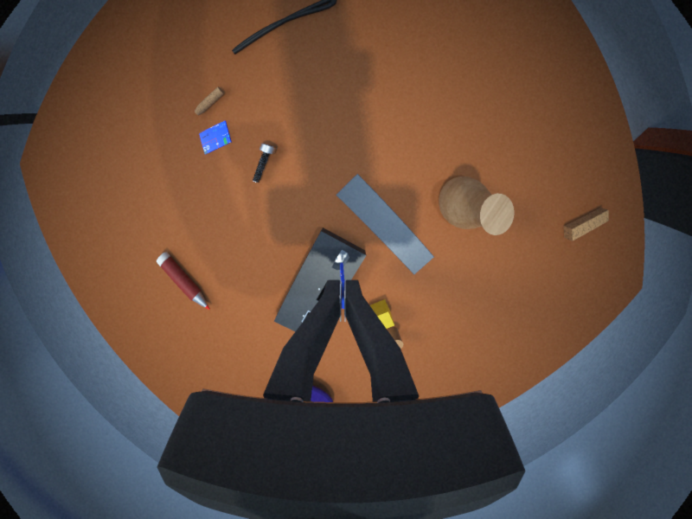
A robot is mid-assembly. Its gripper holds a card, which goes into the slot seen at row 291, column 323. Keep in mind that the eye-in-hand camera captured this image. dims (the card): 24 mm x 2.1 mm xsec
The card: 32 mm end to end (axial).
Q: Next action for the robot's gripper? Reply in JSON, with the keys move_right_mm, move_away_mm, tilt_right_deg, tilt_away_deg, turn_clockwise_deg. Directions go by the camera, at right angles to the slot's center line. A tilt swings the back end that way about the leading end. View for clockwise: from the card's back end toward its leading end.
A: {"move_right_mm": -14.8, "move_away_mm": 31.6, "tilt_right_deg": -4, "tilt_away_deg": -5, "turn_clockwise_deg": 29}
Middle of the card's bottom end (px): (341, 275)
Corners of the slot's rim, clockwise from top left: (327, 280), (330, 281), (319, 301), (316, 299)
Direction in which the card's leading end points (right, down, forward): [-0.05, -0.42, 0.90]
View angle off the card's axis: 29 degrees
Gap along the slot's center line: 27 mm
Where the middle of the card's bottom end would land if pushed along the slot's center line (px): (342, 263)
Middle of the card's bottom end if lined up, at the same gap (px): (320, 304)
